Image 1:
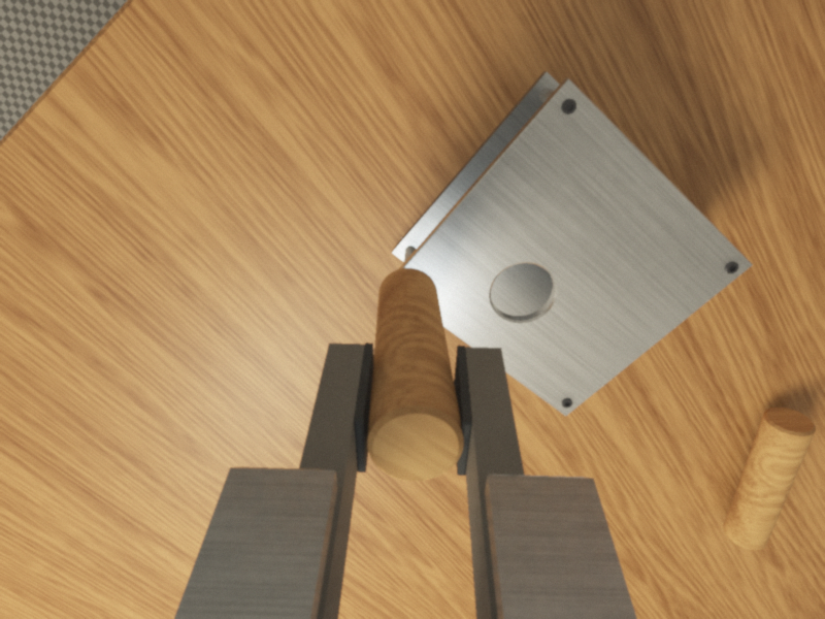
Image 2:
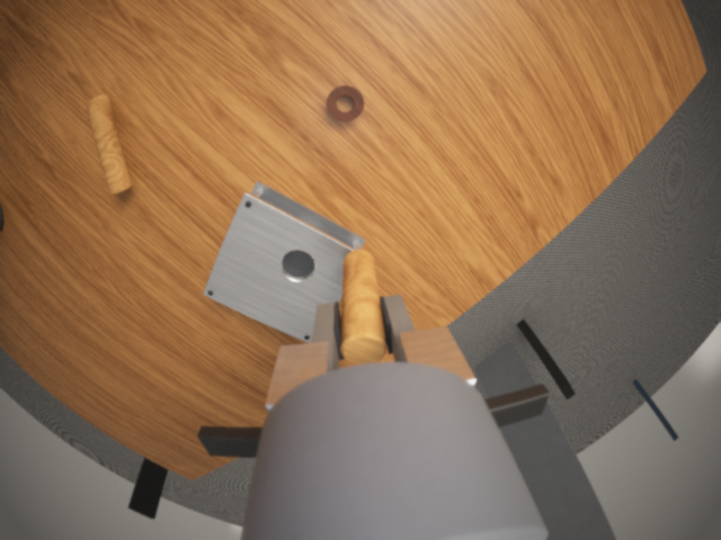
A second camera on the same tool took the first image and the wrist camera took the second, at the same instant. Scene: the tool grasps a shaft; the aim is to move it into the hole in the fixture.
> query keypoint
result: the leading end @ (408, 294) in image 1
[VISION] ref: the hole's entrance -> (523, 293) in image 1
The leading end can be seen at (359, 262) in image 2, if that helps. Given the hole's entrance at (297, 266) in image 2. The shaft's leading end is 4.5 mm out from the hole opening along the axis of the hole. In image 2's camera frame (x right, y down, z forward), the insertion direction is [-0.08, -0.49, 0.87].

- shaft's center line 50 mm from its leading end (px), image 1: (411, 369)
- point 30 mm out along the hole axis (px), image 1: (539, 335)
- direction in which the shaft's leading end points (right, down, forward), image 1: [-0.03, -0.45, 0.89]
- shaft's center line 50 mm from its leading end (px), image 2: (361, 309)
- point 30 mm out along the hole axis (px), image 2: (292, 289)
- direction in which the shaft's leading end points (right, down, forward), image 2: [-0.04, -0.52, 0.85]
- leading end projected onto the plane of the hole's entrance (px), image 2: (358, 259)
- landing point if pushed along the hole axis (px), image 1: (408, 288)
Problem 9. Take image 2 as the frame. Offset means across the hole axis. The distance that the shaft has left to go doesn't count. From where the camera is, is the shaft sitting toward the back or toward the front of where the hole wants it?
front
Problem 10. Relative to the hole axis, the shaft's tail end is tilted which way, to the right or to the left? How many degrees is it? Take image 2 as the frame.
left, 2°
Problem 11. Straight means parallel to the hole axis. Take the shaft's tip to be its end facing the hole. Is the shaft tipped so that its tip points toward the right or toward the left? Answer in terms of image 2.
Its tip points toward the right.
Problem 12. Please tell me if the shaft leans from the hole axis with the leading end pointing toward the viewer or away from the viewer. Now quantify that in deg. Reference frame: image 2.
toward, 2°
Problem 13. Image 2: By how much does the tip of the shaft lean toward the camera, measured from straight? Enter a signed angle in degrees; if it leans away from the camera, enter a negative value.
2°
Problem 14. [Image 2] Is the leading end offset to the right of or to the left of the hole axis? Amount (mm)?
right, 41.1 mm
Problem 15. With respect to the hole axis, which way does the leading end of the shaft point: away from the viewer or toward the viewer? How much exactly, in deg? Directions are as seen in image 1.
away, 1°
